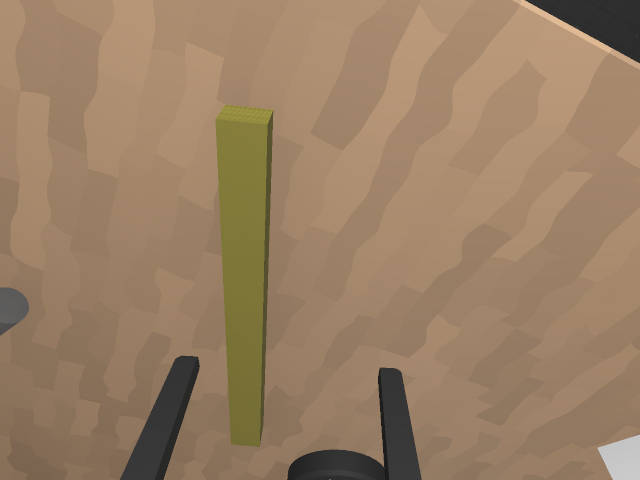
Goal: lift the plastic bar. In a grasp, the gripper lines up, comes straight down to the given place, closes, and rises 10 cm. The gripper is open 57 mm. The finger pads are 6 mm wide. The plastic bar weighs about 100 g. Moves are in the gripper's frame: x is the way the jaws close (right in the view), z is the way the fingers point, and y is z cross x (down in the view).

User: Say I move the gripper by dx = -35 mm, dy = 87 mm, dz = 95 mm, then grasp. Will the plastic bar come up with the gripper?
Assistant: Yes

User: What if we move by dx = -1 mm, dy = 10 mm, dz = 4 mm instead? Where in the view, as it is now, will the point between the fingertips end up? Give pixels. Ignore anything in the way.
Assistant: (287, 376)

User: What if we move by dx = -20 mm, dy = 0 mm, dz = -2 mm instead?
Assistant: (224, 368)
